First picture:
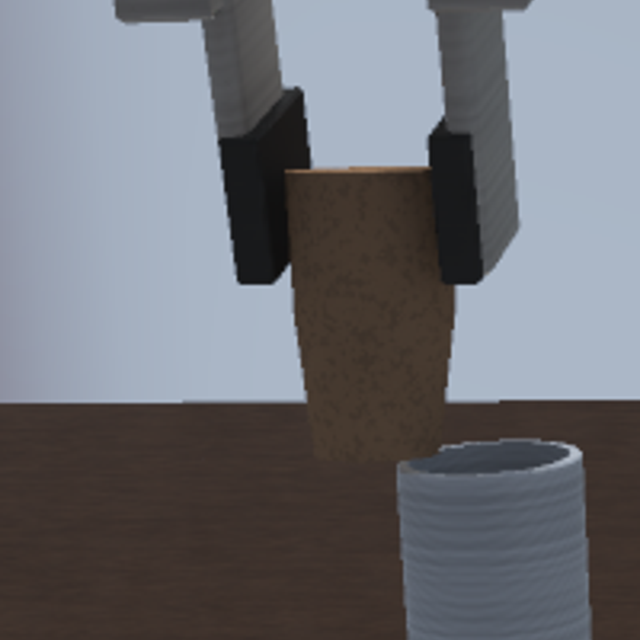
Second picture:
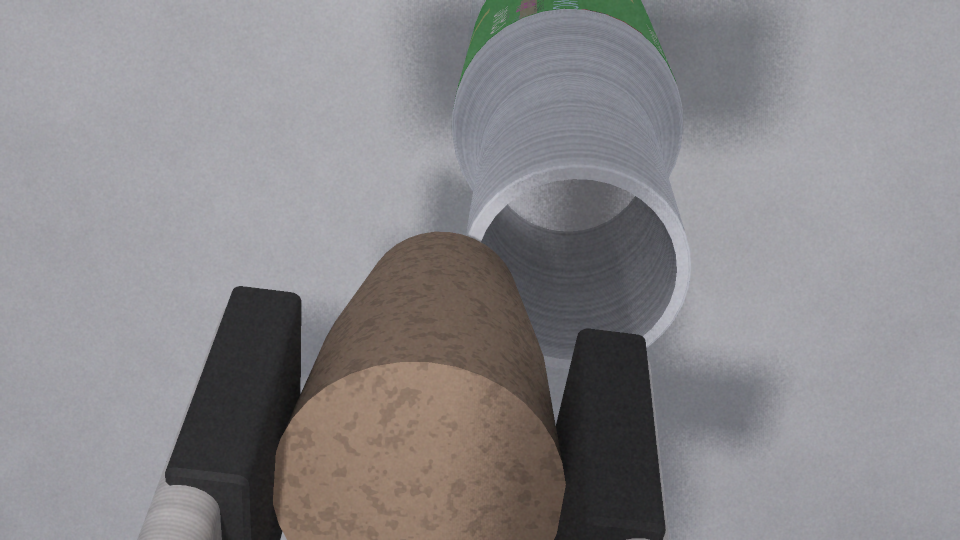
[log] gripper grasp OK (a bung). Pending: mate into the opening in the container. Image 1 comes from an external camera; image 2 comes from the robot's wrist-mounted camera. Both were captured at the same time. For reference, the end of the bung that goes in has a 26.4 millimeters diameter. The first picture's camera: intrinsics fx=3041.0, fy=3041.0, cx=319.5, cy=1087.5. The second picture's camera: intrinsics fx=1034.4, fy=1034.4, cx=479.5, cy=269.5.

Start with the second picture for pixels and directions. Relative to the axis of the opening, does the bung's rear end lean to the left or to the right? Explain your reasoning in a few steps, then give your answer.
Tip at [441, 303]
30 mm back along its center line: [428, 414]
If it were straight, that would be at [417, 430]
The difference has a component of 10.3 px to the right
At about 9.15 px/mm, that's 10.3 / 9.15 = 1.1 mm
Its rear end leans asin(1.1 / 30) = 2° that way, so its tip points to the left
Final answer: Right
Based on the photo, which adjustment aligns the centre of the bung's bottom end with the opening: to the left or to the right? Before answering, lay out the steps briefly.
Tip at [441, 303], opening at [575, 273]
Gap along the axis ≈ 2.2 mm
Pushed straight in, it lands at [443, 296]
Its miss has a component of 130.4 px to the left
Scale that way ≈ 7.34 px/mm
Offset = 130.4 / 7.34 = 17.8 mm
Final answer: Right
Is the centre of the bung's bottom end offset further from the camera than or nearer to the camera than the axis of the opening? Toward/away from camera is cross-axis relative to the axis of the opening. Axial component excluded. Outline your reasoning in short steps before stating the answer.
The second picture: tip at [441, 303], opening at [575, 273]
The first picture: tip at [377, 454], opening at [488, 458]
Let g be the gap along the axis, d the offset away from the second picture's camera, and s the offset to the right in the second picture
s ≈ -17.8 mm
In the second picture it looks 3.0 mm out along the axis: 0.44 g + 0.89 d + 0.13 s = 3.0
In the first picture it looks 1.9 mm out along the axis: 0.98 g - 0.18 d - 0.04 s = 1.9
Solving: g = 2.1 mm, d = 4.9 mm
Final answer: Further
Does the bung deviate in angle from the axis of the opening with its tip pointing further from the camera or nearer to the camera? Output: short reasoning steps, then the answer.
Tip at [441, 303]
30 mm back along its center line: [428, 414]
If it were straight, that would be at [417, 430]
The difference has a component of 16.5 px nearer to the camera
At about 7.66 px/mm, that's 16.5 / 7.66 = 2.2 mm
Its rear end leans asin(2.2 / 30) = 4° that way, so its tip points further from the camera
Final answer: Further
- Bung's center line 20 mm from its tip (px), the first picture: [374, 330]
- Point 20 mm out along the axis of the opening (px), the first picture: [481, 335]
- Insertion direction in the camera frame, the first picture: [0.08, 0.92, 0.38]
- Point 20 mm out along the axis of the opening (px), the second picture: [580, 347]
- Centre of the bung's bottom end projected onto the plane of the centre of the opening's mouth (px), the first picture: [378, 467]
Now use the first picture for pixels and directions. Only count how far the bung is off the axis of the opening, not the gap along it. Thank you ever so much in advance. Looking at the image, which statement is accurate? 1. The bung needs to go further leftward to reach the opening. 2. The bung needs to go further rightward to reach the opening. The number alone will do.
2
